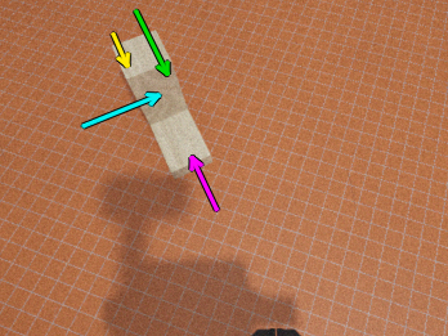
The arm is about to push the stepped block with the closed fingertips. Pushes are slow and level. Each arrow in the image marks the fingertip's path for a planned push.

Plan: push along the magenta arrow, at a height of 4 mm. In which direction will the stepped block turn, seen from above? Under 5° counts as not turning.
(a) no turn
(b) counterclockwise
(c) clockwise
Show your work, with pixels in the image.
The push goes from (216, 209) to (192, 157).
In the image, it goes mostly up.
The center of mass is at (160, 96). Projected to the push's height, it's at (167, 114).
The push's line passes through the center of mass.
Pushing up, through the center of mass, slides it with almost no turn.
Answer: a
